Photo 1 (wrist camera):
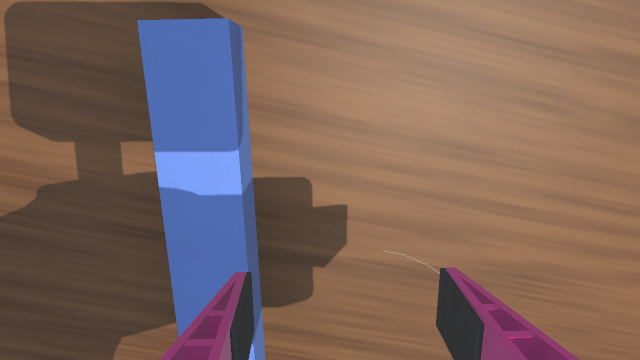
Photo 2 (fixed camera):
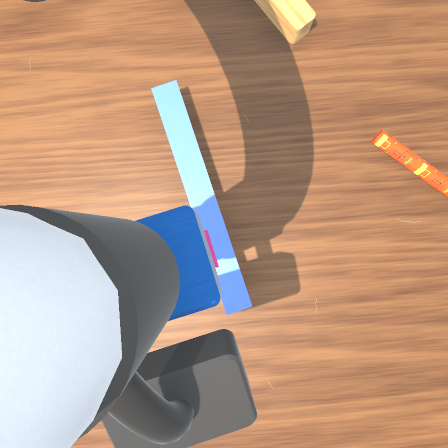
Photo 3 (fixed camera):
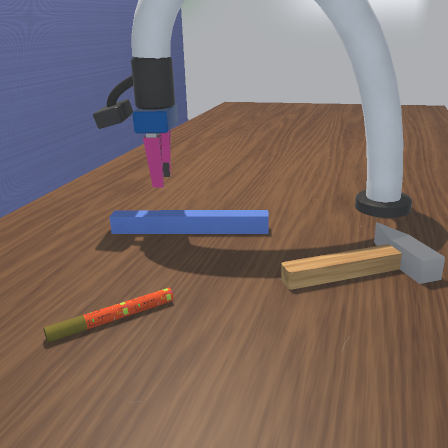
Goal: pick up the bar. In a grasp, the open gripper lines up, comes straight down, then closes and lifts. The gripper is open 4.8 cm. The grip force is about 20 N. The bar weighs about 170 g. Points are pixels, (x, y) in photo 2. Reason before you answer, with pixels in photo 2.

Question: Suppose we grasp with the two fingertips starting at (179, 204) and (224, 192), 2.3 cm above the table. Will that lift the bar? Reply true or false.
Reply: Way in: clear.
The fingers overlap it by 0.6 cm from their tips.
Width at the pads: 2.7 cm
Once gripped, the pads press on it head-on.
Weight: about 170 g
Center of mass: (202, 197), 0.2 cm horizontally from the middle of where it's gripped
The pads can hold that.
Answer: true
